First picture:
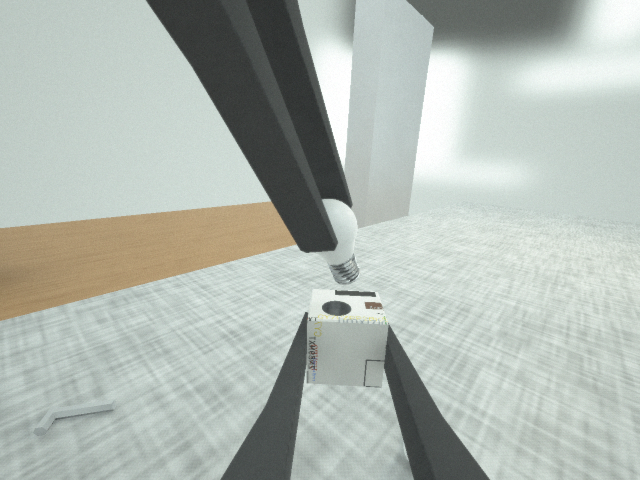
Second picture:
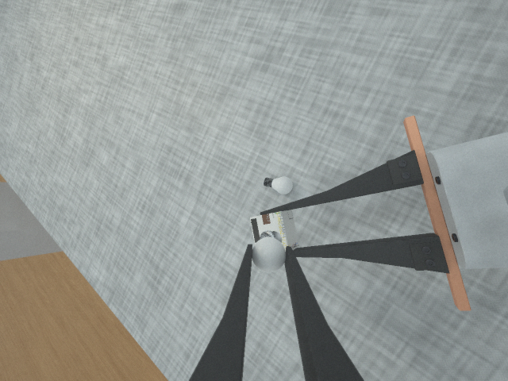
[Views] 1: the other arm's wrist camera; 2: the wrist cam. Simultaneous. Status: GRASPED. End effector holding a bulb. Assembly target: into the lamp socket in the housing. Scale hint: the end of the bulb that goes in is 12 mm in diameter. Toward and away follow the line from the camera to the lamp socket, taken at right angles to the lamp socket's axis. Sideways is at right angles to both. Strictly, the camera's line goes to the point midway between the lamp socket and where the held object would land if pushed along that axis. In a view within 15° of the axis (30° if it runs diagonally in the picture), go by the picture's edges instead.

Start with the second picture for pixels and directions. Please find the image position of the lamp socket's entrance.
(274, 239)
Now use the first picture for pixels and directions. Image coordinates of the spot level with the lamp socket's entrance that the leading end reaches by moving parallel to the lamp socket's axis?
(345, 310)
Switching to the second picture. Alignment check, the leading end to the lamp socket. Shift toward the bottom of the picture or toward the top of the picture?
Down
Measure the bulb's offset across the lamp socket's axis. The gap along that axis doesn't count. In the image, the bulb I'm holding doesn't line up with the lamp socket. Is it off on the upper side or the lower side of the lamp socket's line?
upper
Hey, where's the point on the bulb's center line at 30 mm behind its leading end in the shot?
(268, 258)
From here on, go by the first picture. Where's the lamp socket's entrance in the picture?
(336, 307)
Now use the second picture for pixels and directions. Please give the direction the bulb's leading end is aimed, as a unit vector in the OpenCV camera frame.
[0.03, -0.24, 0.97]
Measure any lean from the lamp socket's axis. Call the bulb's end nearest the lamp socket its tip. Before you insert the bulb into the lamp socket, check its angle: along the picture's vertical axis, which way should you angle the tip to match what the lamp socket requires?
Down
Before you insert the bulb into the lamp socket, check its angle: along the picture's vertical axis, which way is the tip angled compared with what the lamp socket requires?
Up
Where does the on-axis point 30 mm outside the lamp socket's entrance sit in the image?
(259, 246)
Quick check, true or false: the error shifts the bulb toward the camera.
True
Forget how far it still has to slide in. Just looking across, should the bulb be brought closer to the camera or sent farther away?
farther away
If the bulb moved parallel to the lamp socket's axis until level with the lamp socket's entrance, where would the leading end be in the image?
(275, 234)
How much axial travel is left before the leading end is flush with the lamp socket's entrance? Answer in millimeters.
17 mm
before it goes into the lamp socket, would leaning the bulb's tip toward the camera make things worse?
no
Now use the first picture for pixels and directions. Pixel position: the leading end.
(347, 275)
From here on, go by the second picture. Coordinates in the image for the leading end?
(267, 237)
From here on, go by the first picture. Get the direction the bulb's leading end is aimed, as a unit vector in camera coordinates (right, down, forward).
[0.34, 0.78, 0.53]
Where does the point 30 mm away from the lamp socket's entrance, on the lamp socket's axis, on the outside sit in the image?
(339, 244)
